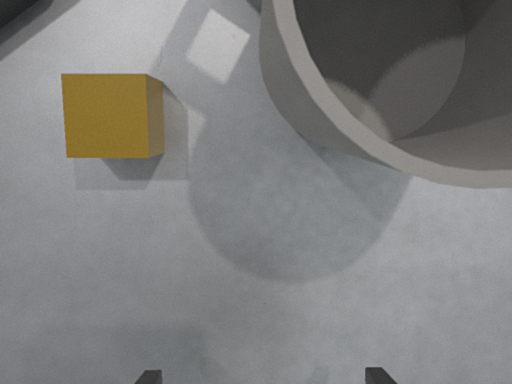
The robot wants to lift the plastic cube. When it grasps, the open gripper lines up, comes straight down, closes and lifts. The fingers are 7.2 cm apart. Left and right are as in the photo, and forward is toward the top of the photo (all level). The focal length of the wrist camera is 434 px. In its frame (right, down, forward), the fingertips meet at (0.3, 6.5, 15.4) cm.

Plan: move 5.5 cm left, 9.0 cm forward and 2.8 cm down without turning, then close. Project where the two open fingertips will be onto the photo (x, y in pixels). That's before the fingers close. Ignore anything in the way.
(24, 118) and (212, 117)

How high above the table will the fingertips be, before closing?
1.1 cm

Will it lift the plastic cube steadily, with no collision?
Yes.

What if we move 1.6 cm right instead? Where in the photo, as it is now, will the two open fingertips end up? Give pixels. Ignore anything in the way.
(206, 376) and (409, 373)

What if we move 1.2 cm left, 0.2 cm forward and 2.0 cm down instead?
(141, 342) and (321, 340)

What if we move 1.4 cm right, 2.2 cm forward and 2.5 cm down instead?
(207, 289) and (385, 287)

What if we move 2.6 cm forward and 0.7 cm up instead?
(154, 317) and (373, 315)
